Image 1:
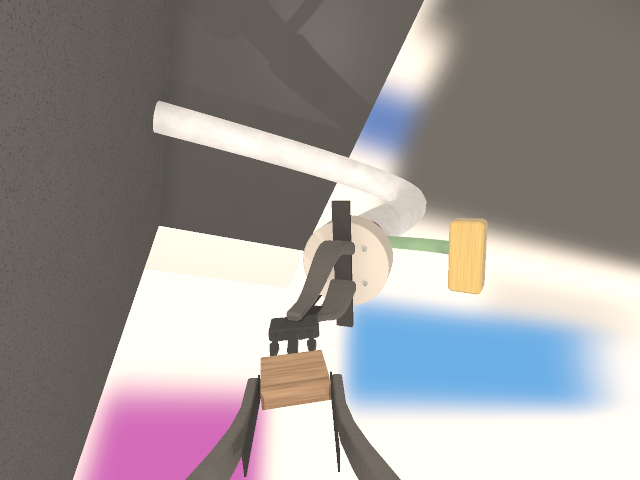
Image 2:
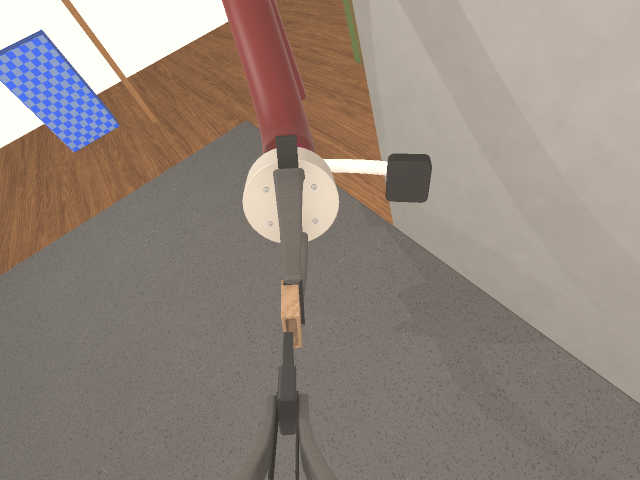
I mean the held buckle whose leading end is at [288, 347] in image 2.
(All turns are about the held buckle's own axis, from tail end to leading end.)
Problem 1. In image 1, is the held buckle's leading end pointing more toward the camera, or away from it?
Toward
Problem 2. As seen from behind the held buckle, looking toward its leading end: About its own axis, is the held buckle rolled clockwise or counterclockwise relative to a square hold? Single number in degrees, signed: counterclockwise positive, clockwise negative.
-2
